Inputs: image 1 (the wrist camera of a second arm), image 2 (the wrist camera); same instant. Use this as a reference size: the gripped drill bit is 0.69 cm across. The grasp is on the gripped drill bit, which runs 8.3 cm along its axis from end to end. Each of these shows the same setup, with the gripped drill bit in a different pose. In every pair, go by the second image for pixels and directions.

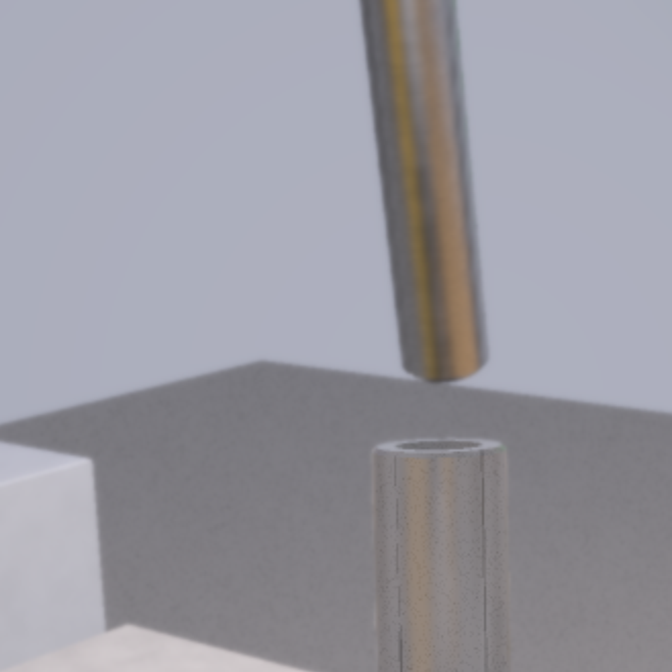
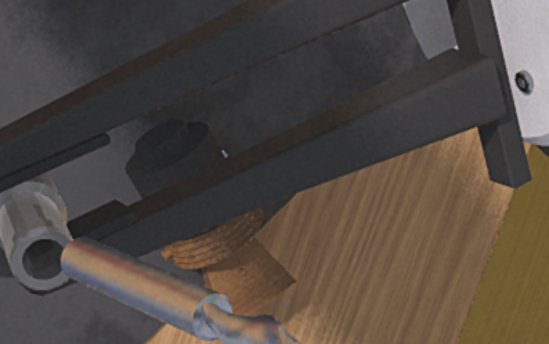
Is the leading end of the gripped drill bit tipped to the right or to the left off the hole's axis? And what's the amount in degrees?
20° left
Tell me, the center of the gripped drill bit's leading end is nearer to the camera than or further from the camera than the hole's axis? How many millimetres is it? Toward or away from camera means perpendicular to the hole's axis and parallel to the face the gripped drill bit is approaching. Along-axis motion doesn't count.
0 mm
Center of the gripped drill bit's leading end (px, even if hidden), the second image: (77, 257)

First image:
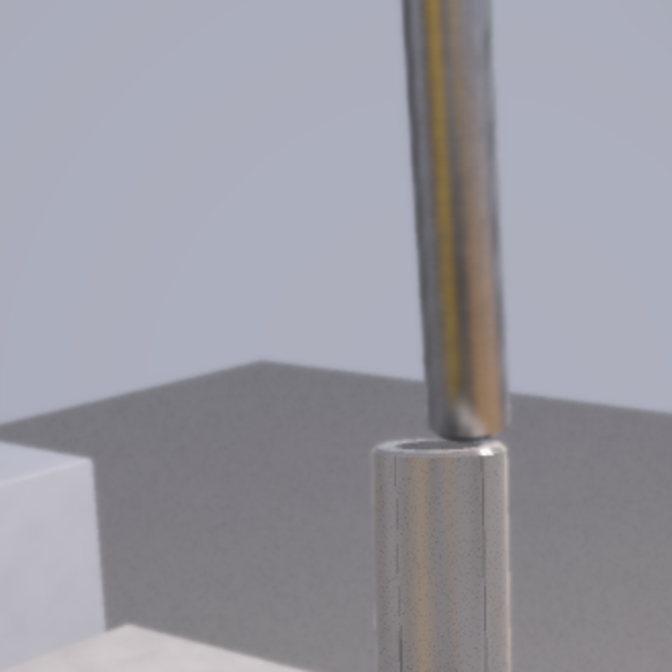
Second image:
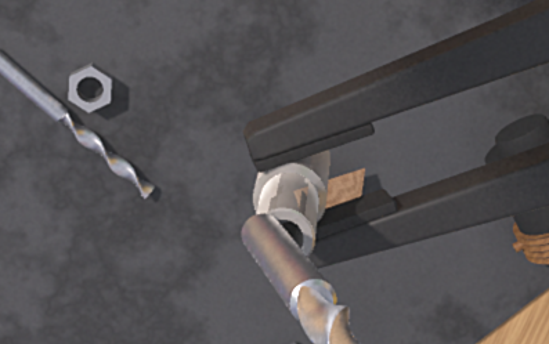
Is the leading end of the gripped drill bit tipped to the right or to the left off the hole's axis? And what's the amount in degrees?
15° left
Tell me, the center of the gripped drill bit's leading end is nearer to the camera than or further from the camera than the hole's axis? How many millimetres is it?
1 mm nearer
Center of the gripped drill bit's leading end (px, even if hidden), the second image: (260, 232)

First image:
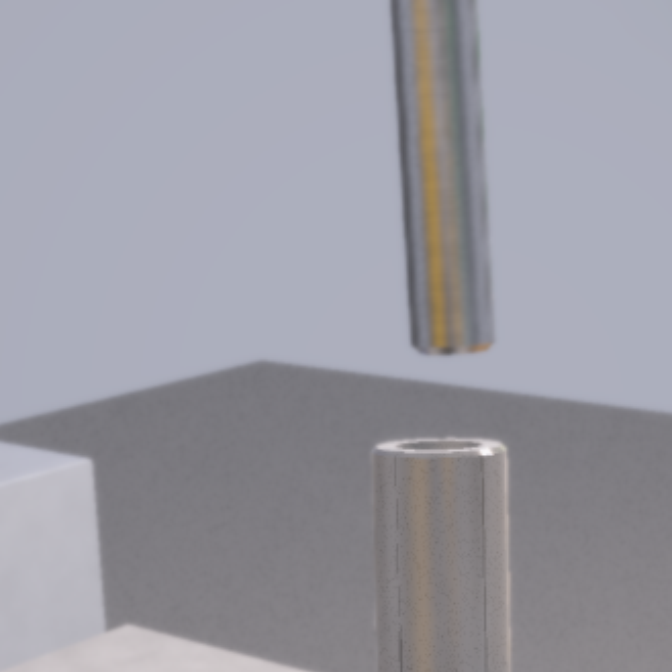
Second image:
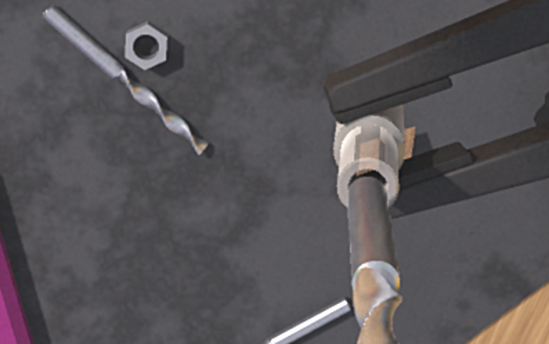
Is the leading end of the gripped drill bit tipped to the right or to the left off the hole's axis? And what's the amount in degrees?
3° left
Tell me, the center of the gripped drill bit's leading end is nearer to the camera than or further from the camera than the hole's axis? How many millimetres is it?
1 mm nearer
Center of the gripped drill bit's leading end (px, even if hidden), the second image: (366, 194)

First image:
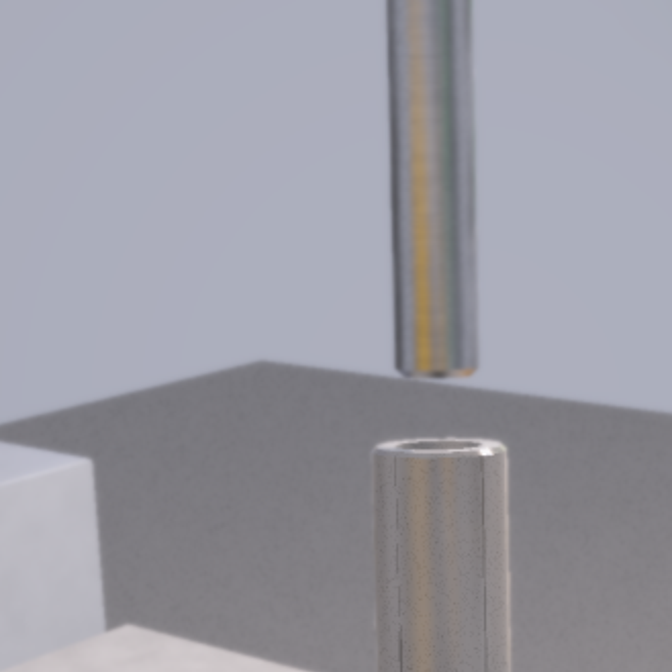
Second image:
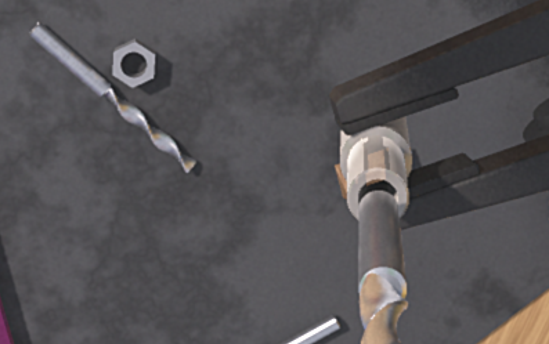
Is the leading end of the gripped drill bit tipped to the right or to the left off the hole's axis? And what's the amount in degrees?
0°
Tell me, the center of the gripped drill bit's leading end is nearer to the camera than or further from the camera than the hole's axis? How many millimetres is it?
0 mm
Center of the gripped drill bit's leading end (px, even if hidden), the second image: (378, 208)

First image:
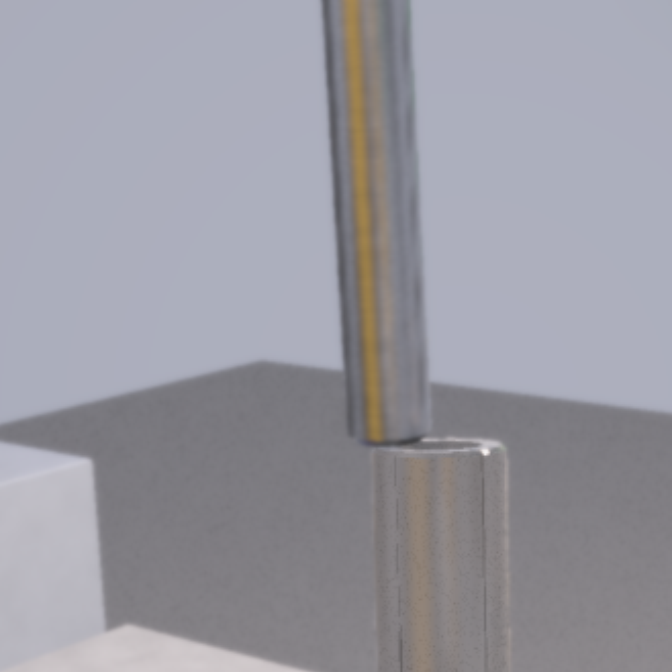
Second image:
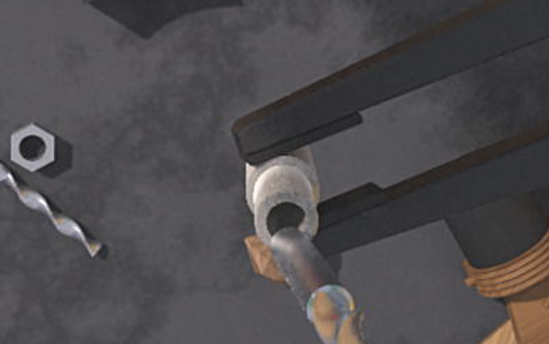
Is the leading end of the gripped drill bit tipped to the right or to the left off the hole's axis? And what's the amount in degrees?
7° left
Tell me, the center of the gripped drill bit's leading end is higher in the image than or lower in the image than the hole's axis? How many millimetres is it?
4 mm lower
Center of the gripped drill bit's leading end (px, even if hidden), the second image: (289, 245)
